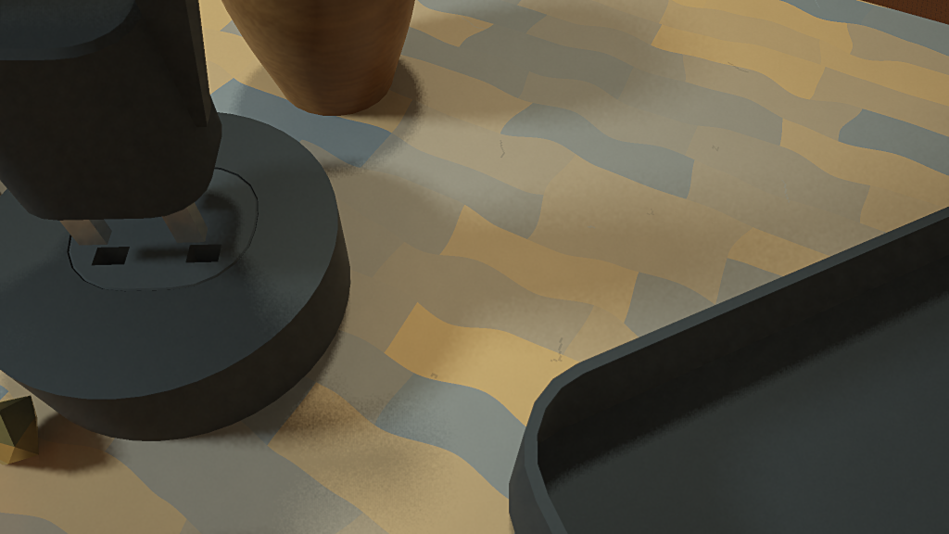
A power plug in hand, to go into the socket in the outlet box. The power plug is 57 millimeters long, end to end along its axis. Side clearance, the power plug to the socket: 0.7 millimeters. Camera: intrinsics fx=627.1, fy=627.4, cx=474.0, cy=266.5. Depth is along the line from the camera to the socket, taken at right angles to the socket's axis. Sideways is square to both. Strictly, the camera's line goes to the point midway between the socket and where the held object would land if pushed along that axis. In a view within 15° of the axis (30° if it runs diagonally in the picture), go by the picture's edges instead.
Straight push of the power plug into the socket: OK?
Yes. It's lined up and straight, so push it straight in.
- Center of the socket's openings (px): (165, 224)
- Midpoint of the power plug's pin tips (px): (154, 207)
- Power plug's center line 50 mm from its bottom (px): (47, 26)
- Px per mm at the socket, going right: 4.3
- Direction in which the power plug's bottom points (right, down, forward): [-0.04, 0.57, 0.82]
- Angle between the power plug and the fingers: 0.0 degrees
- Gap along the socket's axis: 6.6 mm
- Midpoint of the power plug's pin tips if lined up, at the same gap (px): (156, 207)
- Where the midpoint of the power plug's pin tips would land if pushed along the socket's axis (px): (164, 223)
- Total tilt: 0.0 degrees
